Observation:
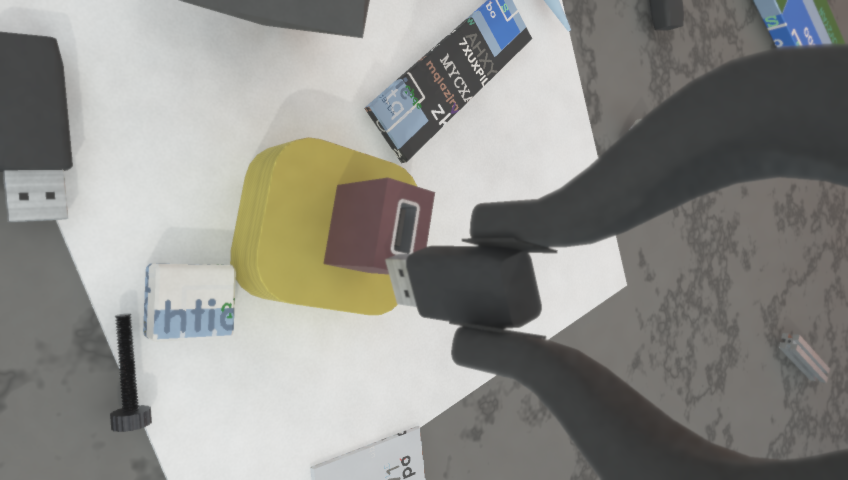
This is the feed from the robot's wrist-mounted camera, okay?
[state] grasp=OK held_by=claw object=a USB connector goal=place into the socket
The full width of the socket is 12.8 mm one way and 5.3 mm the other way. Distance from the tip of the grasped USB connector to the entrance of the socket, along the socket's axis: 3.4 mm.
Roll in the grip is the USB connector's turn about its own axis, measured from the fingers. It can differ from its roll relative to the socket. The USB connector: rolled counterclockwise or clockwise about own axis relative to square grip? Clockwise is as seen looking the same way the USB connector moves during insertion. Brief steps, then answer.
Across its tip, its midline runs from (391, 256) to (403, 301)
Square in the fingers, that would run from (401, 255) to (394, 303)
So it's rolled about 29° counterclockwise
So: counterclockwise

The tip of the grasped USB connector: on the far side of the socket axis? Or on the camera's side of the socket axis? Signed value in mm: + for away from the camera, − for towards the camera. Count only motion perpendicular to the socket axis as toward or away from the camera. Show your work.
Tip at (397, 279), socket at (405, 228)
Gap along the axis ≈ 3.4 mm
Pushed straight in, it lands at (390, 278)
Its miss has a component of 13.9 px towards the camera
Scale that way ≈ 3.22 px/mm
Offset = 13.9 / 3.22 = 4.3 mm
So: -4.3

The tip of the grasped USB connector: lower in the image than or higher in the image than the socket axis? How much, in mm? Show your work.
Tip at (397, 279), socket at (405, 228)
Gap along the axis ≈ 3.4 mm
Pushed straight in, it lands at (390, 278)
Its miss has a component of 50.6 px down in the image
Scale that way ≈ 3.91 px/mm
Offset = 50.6 / 3.91 = 12.9 mm
So: lower, 12.9 mm

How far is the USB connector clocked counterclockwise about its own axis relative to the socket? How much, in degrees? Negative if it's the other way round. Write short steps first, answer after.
Across its tip, its midline runs from (391, 256) to (403, 301)
Matched to the socket, that would run from (401, 255) to (394, 303)
So it's rolled about 29° counterclockwise
So: 29

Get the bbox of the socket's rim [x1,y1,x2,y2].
[393, 201, 417, 254]

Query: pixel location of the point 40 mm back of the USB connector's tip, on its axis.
(512, 288)

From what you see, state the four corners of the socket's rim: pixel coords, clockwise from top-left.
(401, 201), (417, 206), (409, 254), (393, 250)

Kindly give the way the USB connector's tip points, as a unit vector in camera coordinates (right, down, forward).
[-0.60, 0.00, 0.80]
